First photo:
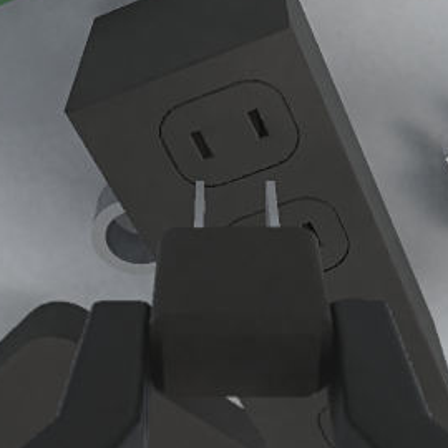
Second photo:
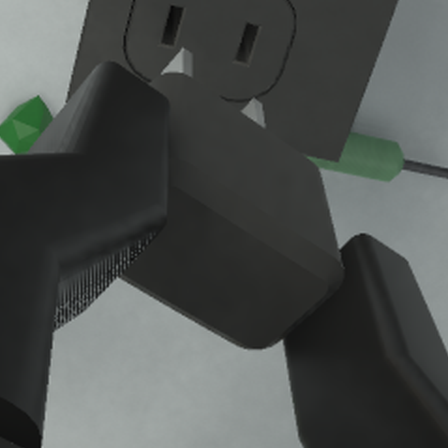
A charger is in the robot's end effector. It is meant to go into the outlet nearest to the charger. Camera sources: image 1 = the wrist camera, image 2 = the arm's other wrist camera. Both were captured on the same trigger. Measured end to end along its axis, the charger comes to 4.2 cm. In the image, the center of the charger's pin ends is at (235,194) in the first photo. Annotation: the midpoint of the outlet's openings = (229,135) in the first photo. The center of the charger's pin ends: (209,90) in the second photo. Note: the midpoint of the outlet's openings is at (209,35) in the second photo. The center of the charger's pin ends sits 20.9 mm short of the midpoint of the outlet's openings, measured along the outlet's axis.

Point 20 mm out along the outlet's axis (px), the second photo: (214,89)

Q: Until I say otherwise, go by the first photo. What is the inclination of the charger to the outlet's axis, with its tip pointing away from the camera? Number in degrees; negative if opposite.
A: 1
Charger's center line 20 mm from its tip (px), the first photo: (237,265)
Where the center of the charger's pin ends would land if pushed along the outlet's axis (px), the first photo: (233,134)

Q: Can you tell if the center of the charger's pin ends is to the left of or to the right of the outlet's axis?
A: Right
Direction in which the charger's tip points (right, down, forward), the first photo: [-0.01, -0.45, 0.89]

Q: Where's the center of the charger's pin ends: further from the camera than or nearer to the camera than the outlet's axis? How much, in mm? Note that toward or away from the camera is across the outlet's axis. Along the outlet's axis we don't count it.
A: 0 mm

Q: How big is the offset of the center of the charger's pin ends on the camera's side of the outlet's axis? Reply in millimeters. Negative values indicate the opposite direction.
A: 0
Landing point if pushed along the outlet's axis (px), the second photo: (204,34)
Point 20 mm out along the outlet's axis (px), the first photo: (230,192)
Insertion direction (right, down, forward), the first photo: [-0.01, -0.47, 0.88]

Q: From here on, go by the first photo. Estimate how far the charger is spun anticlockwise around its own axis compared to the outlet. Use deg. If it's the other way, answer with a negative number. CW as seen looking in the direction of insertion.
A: -24

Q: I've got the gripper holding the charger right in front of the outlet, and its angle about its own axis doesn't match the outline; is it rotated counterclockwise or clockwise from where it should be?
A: It's rotated 24° clockwise from where it should be.
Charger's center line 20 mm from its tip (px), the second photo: (212,164)
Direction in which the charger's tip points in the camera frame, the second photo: [-0.02, -0.39, 0.92]
